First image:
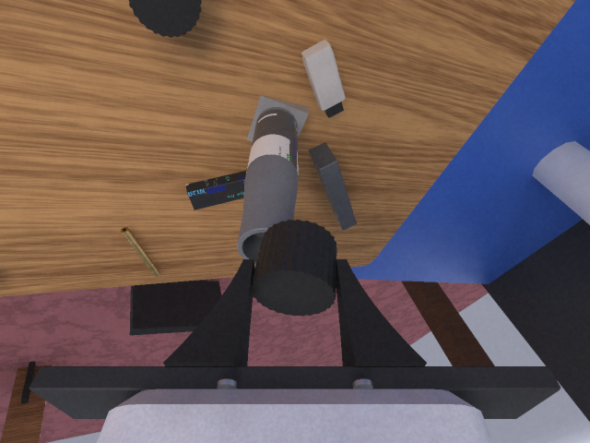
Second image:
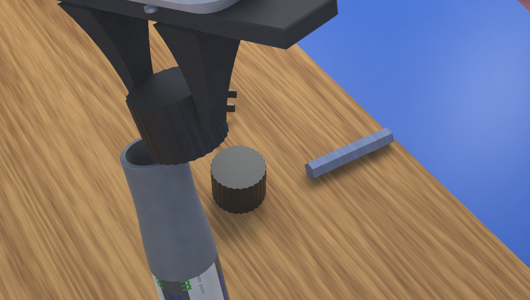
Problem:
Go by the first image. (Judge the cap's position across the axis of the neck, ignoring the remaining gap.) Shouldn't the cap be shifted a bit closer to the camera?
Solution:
No
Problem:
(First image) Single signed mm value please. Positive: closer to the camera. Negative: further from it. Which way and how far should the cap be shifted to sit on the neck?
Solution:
-7.9
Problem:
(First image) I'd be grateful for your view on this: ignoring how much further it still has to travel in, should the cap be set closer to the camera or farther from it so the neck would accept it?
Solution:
farther
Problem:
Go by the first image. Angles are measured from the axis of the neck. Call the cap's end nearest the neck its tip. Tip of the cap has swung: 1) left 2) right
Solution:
2
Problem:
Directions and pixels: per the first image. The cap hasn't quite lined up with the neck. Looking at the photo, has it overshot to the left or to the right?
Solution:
It has overshot to the right.
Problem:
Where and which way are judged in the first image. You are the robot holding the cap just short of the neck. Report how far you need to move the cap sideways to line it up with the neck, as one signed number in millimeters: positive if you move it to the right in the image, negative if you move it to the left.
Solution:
-14.5 mm
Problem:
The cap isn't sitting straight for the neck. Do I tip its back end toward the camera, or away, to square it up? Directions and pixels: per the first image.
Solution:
Toward
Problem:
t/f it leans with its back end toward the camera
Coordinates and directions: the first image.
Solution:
false
